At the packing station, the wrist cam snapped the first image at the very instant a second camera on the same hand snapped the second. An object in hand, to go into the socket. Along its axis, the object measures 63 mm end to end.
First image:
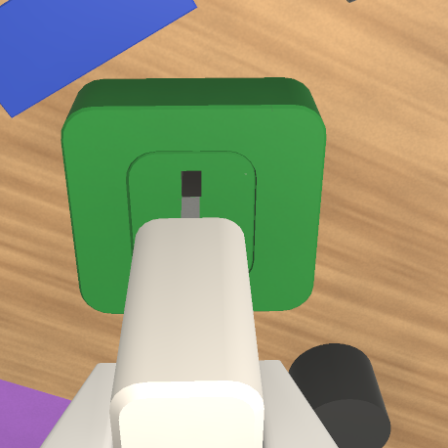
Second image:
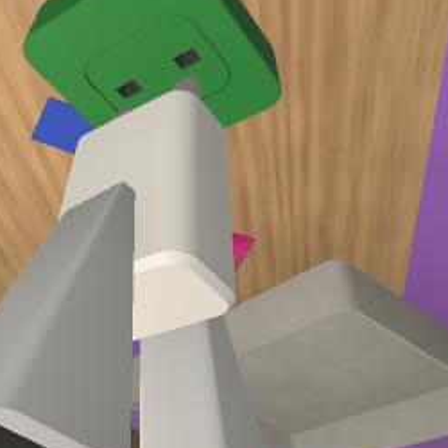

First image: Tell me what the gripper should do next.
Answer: It's lined up and straight, so push it straight in.
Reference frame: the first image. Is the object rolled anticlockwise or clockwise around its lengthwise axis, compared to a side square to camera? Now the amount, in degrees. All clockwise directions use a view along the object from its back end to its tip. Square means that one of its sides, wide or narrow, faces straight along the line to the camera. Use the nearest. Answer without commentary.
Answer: 2 degrees anticlockwise
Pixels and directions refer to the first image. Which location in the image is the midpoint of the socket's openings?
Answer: (192, 222)
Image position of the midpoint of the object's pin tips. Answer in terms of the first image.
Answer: (191, 247)
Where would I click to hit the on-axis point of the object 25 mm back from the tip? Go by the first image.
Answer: (190, 315)
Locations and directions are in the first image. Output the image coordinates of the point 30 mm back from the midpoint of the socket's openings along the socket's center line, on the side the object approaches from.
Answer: (191, 296)
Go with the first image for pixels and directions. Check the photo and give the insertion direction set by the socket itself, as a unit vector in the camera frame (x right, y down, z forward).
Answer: [-0.03, -0.48, 0.88]
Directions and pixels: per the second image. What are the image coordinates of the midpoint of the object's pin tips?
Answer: (155, 99)
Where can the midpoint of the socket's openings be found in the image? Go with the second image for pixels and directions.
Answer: (157, 74)
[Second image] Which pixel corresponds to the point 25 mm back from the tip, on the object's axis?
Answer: (148, 163)
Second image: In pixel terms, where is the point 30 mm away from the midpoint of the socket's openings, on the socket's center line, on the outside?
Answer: (150, 144)
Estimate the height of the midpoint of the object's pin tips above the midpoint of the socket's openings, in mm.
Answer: 11.5
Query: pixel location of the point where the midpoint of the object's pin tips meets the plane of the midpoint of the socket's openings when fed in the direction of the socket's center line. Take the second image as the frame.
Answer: (157, 74)
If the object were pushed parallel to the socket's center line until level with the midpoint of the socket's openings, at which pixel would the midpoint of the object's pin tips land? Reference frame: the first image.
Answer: (192, 222)
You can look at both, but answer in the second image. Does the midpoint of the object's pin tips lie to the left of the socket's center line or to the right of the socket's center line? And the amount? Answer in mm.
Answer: 0.0 mm
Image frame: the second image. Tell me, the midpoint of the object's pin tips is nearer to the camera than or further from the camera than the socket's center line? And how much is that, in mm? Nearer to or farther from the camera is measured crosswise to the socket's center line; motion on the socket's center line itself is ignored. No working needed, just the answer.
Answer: 0.0 mm
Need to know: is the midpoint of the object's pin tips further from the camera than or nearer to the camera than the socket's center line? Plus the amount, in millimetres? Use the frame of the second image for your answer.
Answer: 0.0 mm
